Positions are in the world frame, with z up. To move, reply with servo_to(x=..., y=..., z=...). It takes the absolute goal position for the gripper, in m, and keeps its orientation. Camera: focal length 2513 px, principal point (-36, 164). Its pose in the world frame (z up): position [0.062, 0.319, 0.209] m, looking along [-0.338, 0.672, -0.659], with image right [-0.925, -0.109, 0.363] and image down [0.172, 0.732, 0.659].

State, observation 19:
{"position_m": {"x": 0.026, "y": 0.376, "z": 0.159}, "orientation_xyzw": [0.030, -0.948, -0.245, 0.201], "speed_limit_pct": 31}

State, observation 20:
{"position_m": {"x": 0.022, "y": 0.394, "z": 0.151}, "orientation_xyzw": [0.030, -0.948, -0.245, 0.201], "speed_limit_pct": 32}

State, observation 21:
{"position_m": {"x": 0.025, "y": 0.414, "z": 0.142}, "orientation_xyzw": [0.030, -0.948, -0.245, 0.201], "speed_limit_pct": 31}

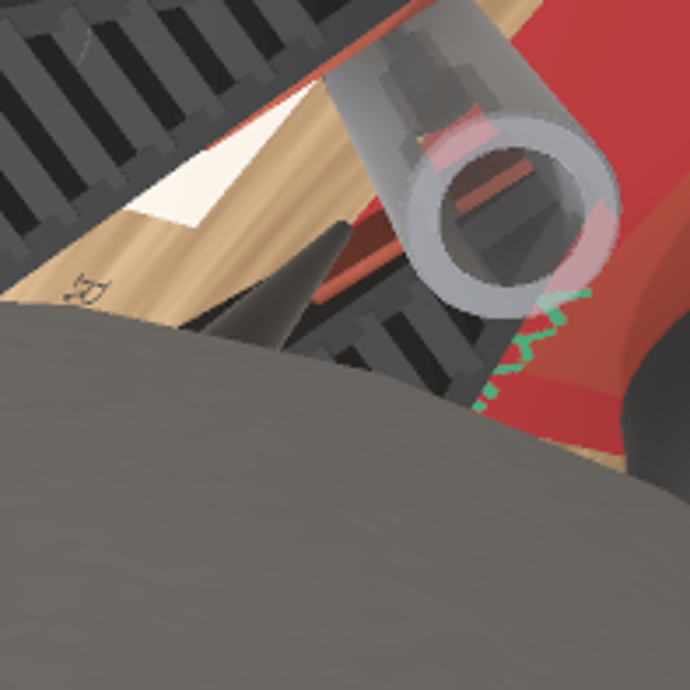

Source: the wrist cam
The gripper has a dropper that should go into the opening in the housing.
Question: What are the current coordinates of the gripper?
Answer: {"x": 0.025, "y": 0.414, "z": 0.142}

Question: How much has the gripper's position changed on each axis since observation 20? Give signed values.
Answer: {"x": 0.003, "y": 0.020, "z": -0.009}
